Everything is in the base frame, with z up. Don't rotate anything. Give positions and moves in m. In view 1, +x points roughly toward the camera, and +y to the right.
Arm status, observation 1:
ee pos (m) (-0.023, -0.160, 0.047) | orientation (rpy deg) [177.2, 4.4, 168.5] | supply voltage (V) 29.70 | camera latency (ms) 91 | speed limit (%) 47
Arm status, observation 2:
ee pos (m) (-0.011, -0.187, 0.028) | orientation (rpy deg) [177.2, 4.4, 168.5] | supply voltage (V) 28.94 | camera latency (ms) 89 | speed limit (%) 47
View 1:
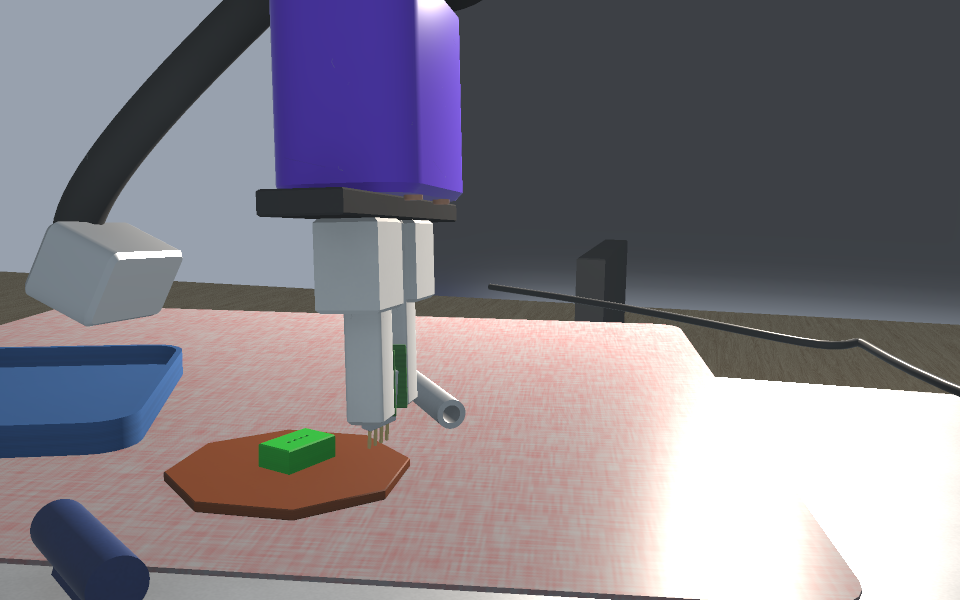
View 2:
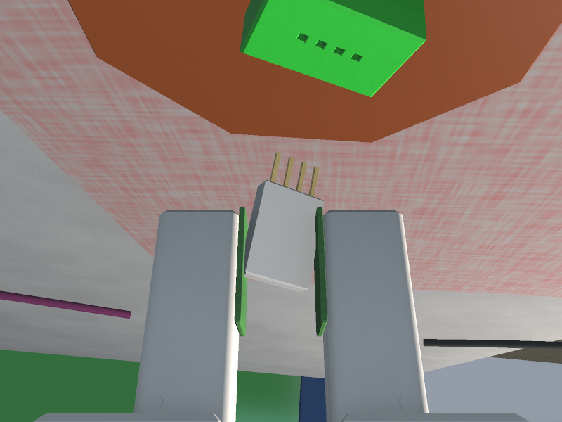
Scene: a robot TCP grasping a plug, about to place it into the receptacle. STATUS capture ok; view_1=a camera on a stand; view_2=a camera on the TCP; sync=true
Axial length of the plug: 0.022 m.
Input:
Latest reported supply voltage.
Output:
28.94 V
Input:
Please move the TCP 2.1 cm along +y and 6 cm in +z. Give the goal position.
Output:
(-0.011, -0.166, 0.088)
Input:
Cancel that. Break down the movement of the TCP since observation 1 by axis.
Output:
(0.012, -0.027, -0.019)
